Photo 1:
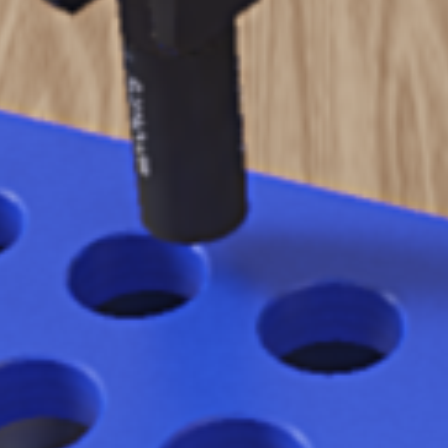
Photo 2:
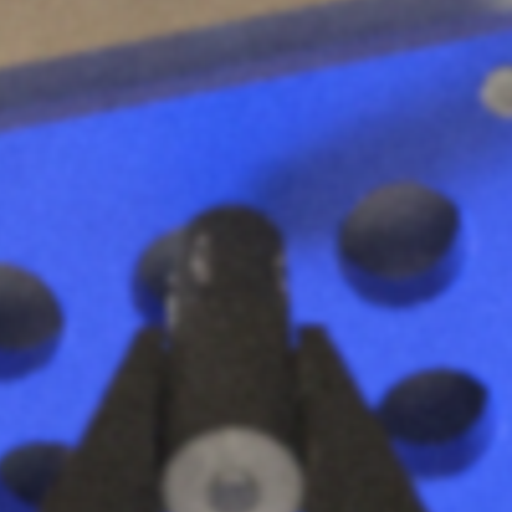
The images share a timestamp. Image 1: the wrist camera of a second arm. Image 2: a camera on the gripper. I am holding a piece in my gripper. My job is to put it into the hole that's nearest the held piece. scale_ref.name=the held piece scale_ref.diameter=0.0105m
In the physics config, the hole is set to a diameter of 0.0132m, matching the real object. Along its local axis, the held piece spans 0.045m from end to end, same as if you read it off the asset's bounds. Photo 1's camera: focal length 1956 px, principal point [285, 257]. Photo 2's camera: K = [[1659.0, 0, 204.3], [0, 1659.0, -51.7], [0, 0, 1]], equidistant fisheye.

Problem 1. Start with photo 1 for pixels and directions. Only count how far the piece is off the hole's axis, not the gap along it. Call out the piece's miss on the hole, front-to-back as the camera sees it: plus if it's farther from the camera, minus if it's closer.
+2.1 mm
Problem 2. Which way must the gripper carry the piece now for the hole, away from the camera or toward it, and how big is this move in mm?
Toward the camera, 2.1 mm.
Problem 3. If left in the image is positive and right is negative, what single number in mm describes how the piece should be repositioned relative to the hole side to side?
+5.9 mm
